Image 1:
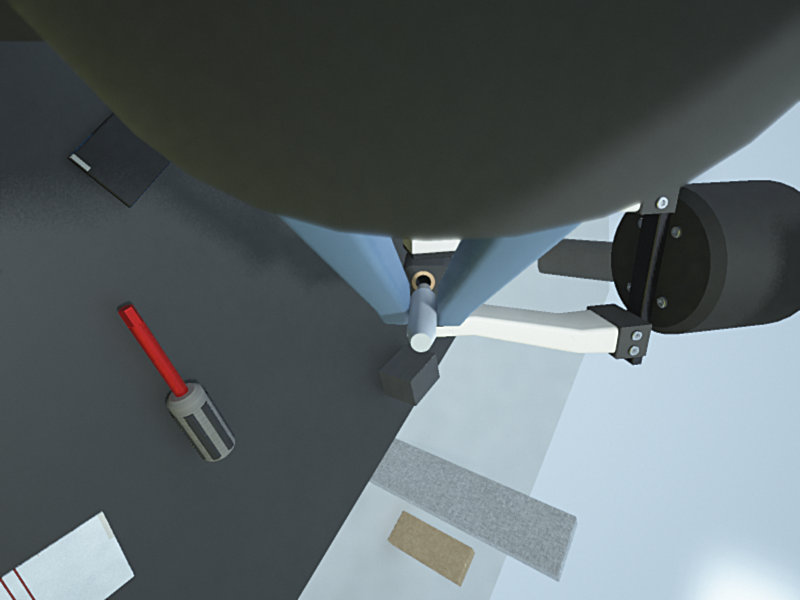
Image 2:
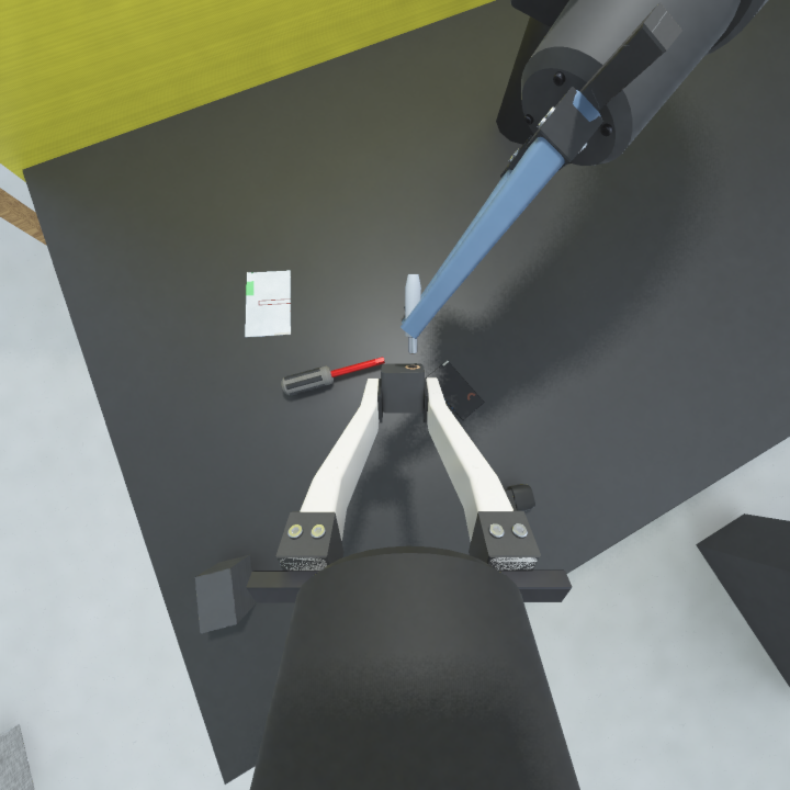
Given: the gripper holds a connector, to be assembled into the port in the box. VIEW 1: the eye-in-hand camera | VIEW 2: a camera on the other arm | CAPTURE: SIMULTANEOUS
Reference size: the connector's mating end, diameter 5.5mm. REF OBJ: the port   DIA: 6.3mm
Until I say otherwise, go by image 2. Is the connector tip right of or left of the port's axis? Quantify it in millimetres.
0 mm
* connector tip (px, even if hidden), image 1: [423, 289]
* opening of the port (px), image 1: [423, 282]
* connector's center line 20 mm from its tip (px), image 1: [422, 309]
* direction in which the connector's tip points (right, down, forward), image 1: [0.08, -0.36, 0.93]
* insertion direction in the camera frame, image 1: [0.07, -0.36, 0.93]
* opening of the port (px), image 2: [412, 367]
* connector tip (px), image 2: [412, 353]
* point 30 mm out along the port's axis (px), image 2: [412, 317]
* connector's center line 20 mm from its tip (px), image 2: [412, 320]
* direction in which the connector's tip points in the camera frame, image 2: [0.02, 0.93, 0.36]
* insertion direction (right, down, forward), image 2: [0.01, 0.93, 0.36]
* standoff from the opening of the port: 9 mm
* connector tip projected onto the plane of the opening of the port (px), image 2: [412, 367]
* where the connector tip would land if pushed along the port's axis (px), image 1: [424, 282]
